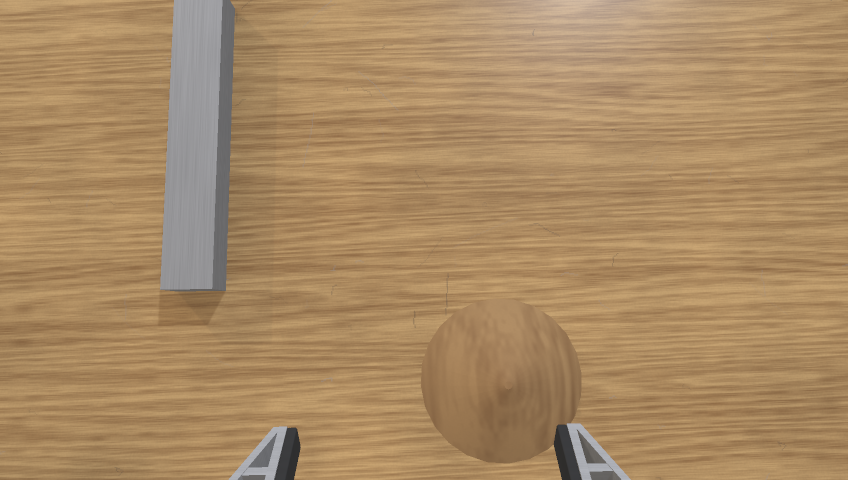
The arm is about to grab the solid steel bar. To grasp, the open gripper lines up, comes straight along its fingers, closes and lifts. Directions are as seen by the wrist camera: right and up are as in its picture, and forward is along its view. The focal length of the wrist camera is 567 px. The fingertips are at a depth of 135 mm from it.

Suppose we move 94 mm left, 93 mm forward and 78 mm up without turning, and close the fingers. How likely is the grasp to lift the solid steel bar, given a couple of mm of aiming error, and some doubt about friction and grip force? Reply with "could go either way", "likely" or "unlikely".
likely

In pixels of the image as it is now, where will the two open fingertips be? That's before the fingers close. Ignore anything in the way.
(117, 162) and (268, 161)

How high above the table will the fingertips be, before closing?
13 mm
